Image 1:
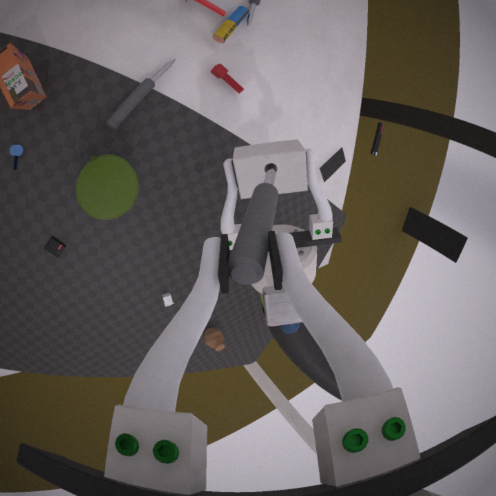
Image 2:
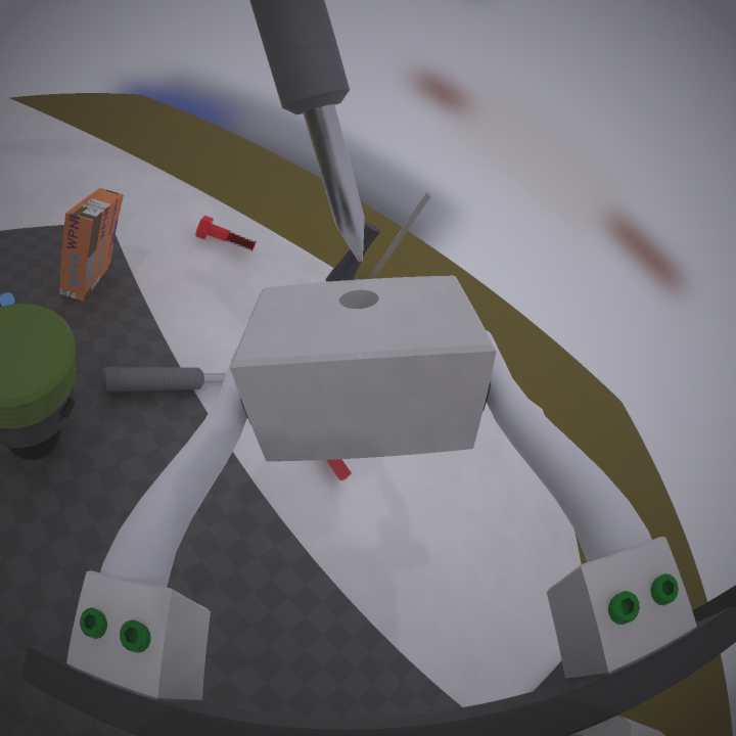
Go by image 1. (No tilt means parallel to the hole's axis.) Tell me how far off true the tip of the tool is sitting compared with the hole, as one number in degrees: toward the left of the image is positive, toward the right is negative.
-10.3°
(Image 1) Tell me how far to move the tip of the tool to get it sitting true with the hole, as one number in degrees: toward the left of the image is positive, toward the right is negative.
10.3°
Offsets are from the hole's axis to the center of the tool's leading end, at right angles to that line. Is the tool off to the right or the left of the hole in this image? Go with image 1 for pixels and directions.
The right
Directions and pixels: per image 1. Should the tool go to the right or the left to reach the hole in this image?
The left
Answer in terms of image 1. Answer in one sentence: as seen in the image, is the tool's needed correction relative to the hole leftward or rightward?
Its needed correction is leftward.
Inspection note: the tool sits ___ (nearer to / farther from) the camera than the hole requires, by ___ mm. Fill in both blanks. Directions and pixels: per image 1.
Nearer to, 2.8 mm
